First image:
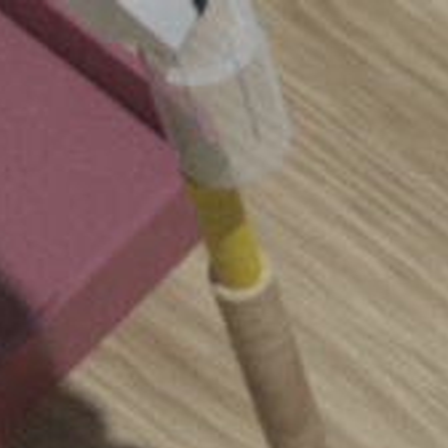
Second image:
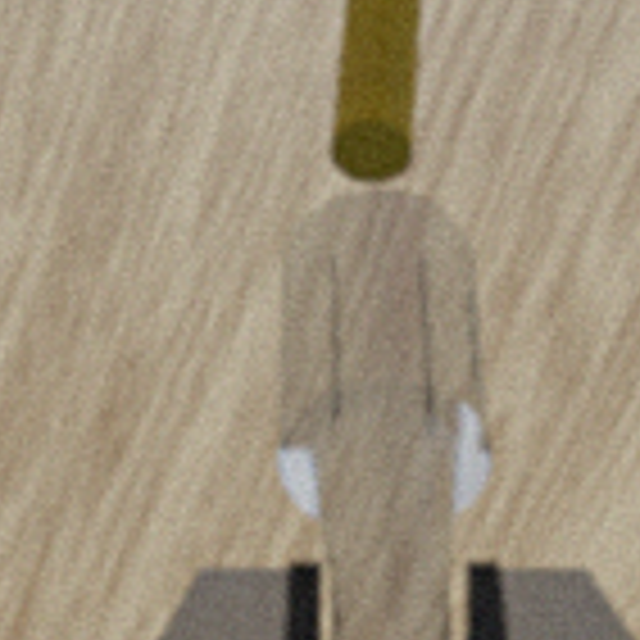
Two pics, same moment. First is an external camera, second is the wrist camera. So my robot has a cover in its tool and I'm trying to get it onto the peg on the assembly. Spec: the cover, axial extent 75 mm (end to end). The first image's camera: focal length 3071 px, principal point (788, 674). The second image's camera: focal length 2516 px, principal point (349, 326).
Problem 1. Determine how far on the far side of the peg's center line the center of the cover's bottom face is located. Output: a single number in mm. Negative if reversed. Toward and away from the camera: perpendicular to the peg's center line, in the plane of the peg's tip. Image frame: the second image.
4.9
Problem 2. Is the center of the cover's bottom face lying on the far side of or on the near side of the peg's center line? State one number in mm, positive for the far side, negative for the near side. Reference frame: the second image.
4.9
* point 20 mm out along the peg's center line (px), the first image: (177, 86)
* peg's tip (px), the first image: (203, 163)
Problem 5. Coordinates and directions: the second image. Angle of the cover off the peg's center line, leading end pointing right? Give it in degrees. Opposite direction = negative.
-3.8
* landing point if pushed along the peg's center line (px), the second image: (382, 200)
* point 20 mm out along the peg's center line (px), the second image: (358, 321)
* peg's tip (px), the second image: (371, 152)
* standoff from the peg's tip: 8.1 mm
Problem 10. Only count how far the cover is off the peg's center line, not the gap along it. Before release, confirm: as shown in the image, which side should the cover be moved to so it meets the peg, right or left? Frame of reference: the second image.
Left
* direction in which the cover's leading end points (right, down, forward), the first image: [0.01, 0.41, 0.91]
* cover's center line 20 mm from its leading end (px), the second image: (384, 435)
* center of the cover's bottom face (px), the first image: (231, 139)
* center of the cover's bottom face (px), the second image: (378, 265)
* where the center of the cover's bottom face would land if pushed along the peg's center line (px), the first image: (240, 169)
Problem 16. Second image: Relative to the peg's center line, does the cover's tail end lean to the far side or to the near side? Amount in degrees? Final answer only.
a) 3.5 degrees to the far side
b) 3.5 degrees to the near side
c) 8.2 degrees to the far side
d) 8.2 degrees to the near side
b
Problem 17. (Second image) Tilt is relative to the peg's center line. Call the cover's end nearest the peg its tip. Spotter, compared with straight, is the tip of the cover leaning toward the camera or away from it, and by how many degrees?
Away from the camera, 3.5°
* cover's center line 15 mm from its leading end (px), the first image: (209, 70)
